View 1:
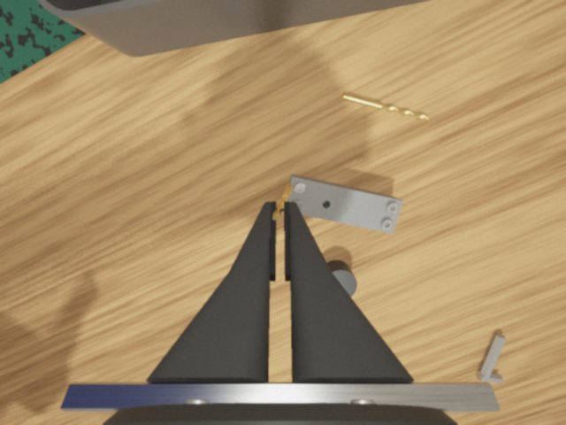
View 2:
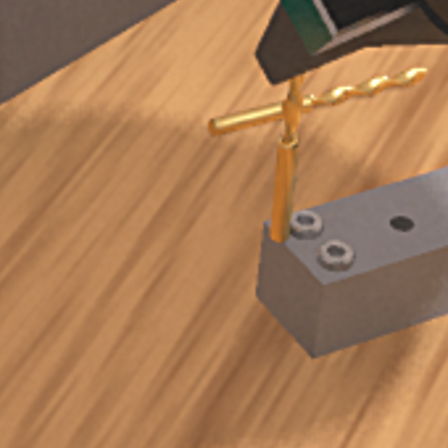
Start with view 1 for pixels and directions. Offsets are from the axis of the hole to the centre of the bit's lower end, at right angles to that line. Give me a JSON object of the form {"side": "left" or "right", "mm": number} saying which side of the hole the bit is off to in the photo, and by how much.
{"side": "left", "mm": 20.4}
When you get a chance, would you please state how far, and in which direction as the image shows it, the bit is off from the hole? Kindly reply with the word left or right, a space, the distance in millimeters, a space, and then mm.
left 20.4 mm
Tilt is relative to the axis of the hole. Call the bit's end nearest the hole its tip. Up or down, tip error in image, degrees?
Up 5.2°
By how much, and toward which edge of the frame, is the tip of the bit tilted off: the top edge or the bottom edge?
5.2° toward the top edge
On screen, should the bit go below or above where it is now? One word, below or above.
below
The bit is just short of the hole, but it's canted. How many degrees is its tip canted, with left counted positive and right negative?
-7.7°
